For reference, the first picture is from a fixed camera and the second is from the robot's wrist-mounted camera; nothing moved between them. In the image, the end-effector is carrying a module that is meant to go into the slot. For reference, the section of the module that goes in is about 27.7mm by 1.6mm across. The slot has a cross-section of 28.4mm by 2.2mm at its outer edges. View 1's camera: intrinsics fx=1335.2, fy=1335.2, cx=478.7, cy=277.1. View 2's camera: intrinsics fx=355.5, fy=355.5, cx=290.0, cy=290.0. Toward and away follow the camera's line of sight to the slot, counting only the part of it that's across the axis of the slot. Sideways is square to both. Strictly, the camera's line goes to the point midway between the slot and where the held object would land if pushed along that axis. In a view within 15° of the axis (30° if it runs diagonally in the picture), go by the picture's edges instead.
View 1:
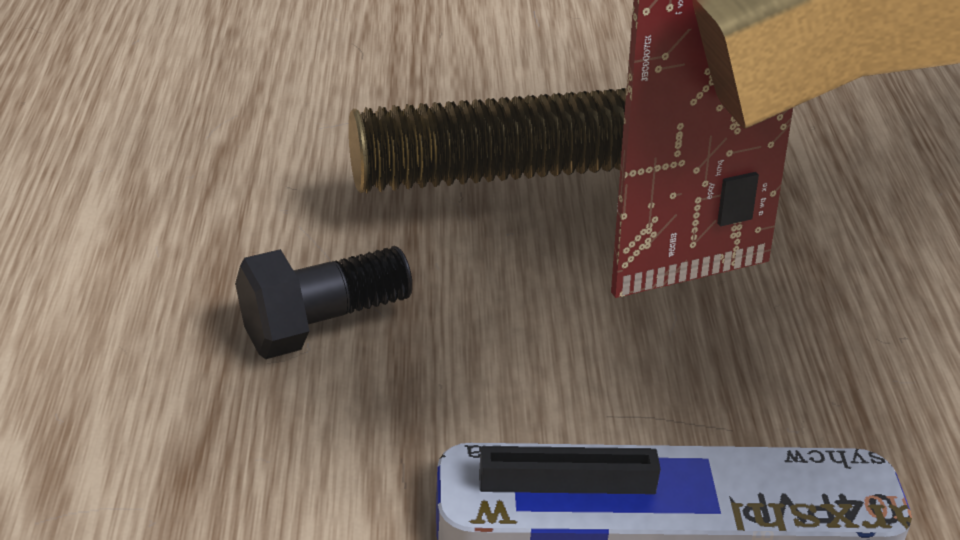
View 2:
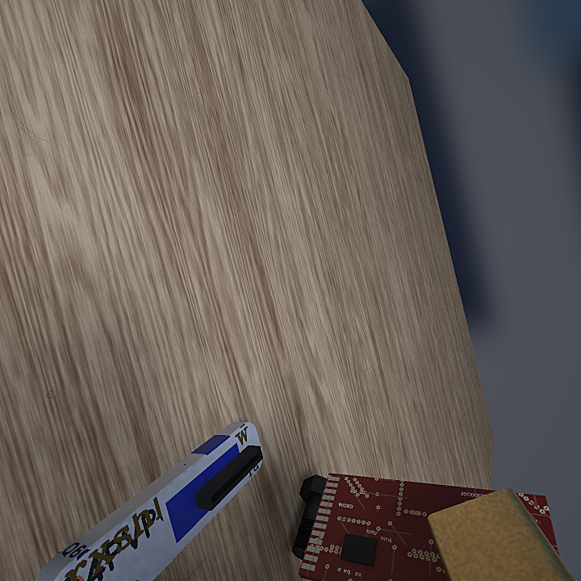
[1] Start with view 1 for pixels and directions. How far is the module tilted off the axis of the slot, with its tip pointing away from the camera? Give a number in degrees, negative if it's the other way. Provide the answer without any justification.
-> -3
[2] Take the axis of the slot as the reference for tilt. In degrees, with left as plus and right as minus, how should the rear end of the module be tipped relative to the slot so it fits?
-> -3°
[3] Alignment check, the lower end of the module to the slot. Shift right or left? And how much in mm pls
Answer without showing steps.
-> 15 mm left
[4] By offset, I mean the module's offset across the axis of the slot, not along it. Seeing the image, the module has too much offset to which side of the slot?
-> The right
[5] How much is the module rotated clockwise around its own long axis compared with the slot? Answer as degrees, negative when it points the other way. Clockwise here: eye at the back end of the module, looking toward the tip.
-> -20
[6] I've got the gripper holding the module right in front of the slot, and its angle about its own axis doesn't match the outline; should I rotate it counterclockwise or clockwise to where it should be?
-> Rotate it 20° clockwise.
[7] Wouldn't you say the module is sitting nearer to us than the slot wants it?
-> No
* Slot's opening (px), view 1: [570, 458]
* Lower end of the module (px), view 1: [691, 277]
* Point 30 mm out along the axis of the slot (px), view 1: [588, 328]
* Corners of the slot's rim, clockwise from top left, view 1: [490, 452], [648, 454], [650, 463], [490, 461]
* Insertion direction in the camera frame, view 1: [-0.05, 0.79, 0.61]
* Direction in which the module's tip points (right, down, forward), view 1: [-0.01, 0.82, 0.57]
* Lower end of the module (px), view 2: [315, 519]
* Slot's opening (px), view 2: [237, 475]
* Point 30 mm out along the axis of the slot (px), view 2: [306, 481]
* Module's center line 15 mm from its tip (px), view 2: [368, 528]
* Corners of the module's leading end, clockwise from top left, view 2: [328, 472], [330, 476], [300, 577], [297, 573]
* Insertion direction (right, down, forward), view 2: [-0.83, 0.19, 0.52]
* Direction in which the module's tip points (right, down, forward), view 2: [-0.87, 0.15, 0.48]
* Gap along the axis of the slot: 41 mm
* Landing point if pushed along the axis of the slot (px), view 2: [209, 502]
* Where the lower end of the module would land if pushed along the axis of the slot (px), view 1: [656, 459]
